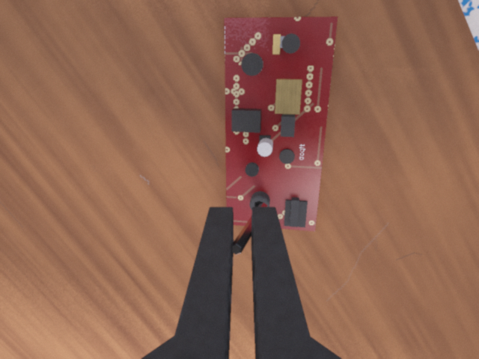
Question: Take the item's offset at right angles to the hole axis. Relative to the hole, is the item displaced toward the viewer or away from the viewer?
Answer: Toward the viewer
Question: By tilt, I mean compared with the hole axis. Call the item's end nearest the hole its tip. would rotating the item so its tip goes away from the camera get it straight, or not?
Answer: no
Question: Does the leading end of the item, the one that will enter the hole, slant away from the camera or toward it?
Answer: away
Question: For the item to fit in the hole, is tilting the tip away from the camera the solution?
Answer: No
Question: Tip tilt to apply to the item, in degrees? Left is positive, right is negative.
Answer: +9°
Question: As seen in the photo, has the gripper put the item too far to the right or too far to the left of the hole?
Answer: It has put it too far to the right.
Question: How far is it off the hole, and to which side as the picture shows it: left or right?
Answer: 1.5 mm to the right
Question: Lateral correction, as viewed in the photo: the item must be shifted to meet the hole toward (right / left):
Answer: Left
